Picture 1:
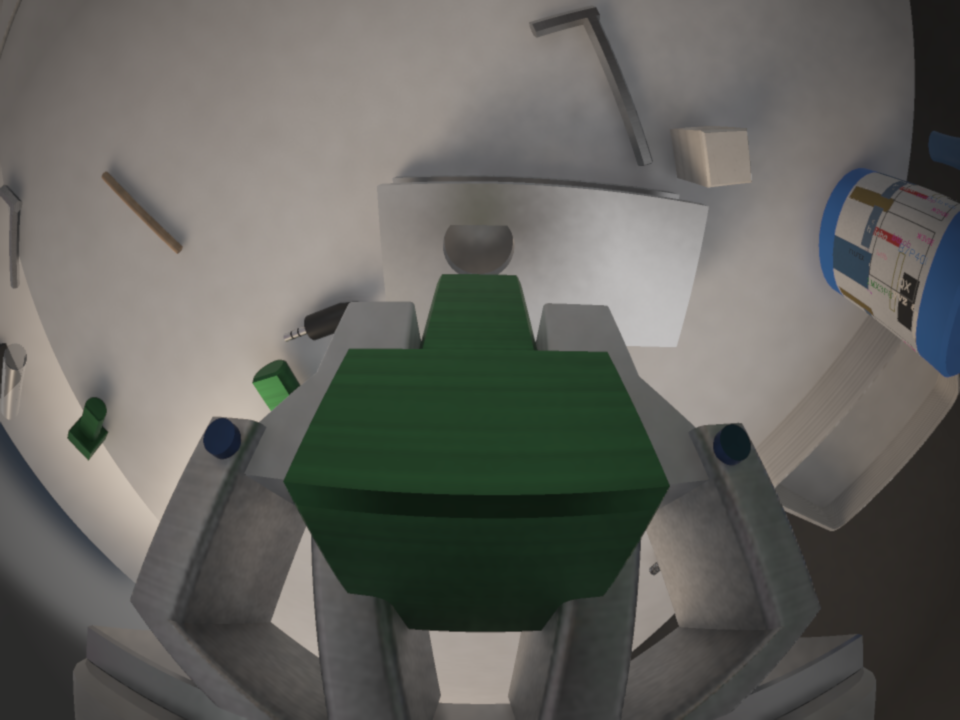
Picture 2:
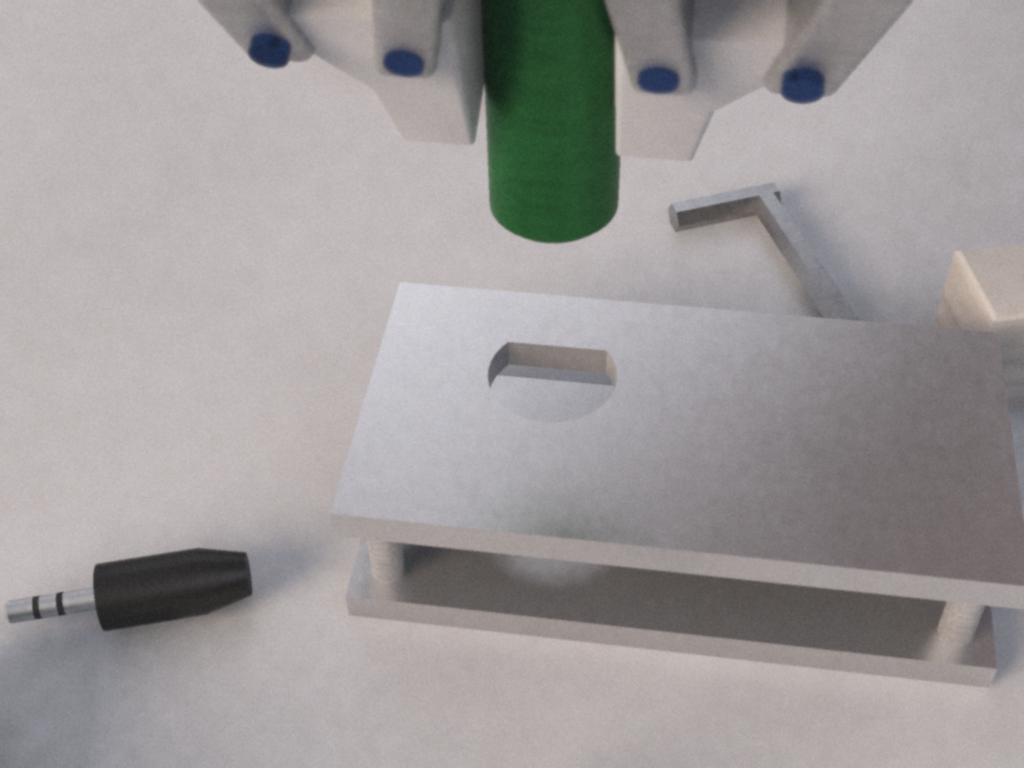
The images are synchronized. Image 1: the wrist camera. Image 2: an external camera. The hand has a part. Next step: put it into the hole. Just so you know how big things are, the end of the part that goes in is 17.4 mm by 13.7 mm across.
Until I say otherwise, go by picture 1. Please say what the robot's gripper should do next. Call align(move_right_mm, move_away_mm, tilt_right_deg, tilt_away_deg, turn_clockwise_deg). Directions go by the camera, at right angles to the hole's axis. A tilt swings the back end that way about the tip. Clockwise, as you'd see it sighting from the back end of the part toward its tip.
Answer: align(-0.3, -0.8, 0, 0, 0)

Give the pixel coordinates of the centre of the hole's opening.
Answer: (478, 246)

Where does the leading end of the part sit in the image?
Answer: (478, 295)

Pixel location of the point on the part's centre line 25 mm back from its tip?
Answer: (478, 363)

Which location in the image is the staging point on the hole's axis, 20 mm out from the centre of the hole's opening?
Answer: (478, 270)

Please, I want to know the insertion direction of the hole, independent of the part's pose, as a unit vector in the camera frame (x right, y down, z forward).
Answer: [0.00, -0.54, 0.84]

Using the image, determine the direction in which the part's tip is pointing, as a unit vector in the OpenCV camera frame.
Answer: [0.00, -0.54, 0.84]

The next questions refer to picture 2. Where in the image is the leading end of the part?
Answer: (553, 207)

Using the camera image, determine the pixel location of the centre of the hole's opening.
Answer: (552, 374)

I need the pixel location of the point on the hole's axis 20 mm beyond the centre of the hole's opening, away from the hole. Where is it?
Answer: (552, 276)

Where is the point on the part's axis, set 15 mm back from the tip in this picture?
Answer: (554, 115)

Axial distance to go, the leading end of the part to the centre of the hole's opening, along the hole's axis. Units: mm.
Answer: 33.2 mm

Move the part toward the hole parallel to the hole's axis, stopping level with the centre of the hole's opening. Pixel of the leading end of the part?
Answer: (553, 378)

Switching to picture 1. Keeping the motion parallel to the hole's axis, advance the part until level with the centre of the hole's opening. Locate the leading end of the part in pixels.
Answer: (479, 249)

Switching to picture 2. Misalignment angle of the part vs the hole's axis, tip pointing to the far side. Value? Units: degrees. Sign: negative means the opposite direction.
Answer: 0
